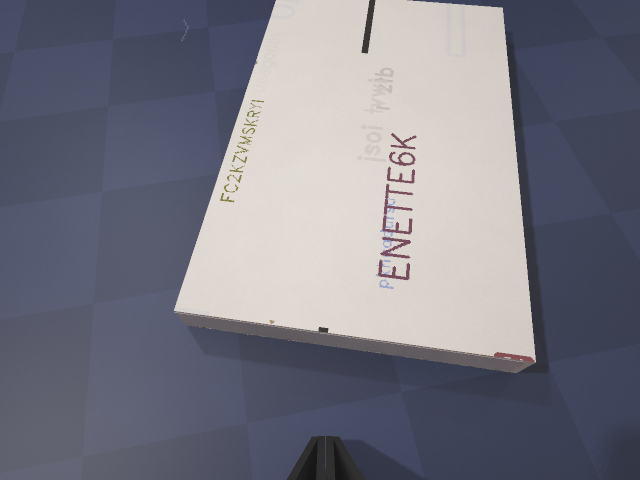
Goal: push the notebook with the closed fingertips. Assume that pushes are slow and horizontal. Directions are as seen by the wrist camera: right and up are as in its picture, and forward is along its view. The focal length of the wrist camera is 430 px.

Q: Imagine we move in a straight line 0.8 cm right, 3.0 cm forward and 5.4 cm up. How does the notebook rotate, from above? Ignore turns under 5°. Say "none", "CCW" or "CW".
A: none
